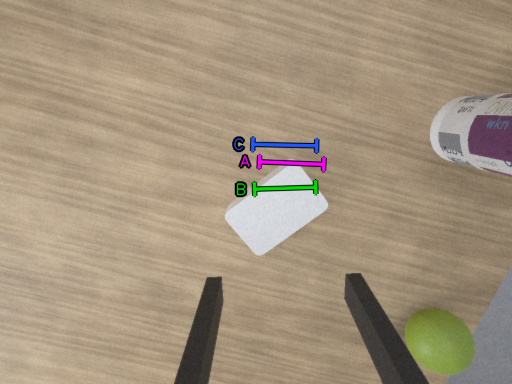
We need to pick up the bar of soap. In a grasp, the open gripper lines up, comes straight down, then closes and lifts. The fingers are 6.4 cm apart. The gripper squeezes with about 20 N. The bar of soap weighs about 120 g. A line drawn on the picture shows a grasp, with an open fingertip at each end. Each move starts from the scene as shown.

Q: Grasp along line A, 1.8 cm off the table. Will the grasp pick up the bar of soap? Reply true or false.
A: false

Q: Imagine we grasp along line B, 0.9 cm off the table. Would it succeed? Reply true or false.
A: false

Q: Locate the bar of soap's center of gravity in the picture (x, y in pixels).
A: (275, 207)
